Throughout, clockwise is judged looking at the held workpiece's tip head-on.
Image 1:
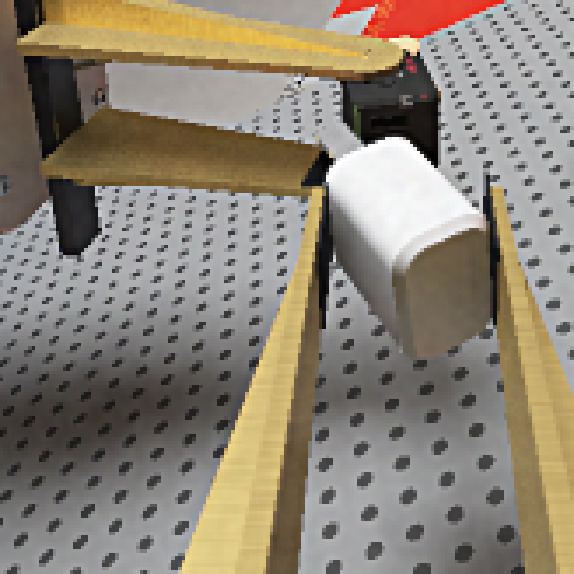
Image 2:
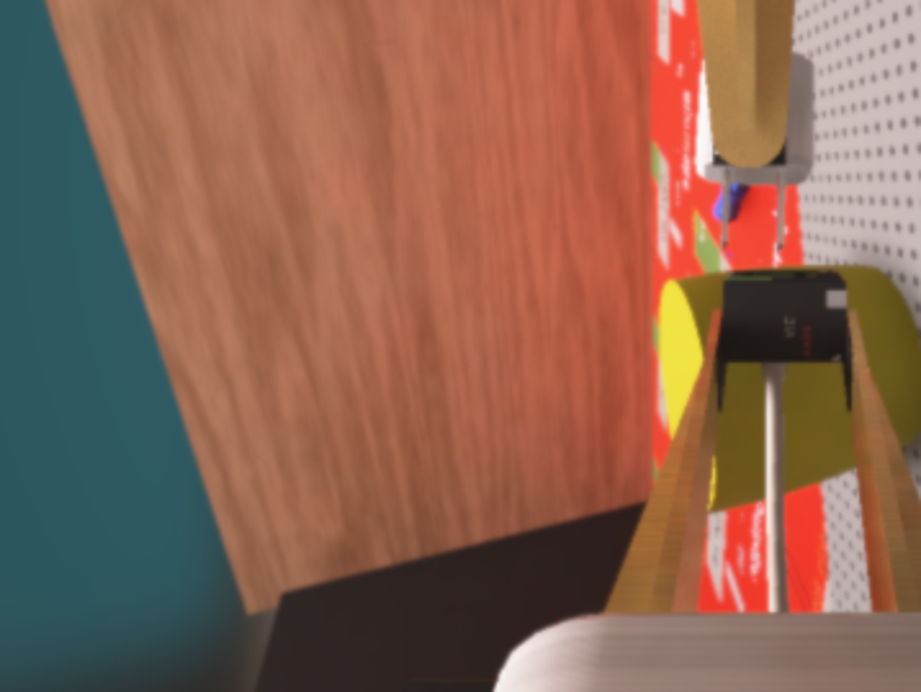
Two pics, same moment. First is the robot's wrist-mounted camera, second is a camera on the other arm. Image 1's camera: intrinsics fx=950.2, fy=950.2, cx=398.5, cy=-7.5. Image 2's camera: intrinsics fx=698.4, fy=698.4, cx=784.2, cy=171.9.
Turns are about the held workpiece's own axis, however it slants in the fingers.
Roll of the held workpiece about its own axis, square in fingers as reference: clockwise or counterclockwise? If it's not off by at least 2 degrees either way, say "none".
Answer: clockwise

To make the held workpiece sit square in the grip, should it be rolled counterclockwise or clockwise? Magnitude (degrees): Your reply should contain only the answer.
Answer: counterclockwise, 5.5 degrees
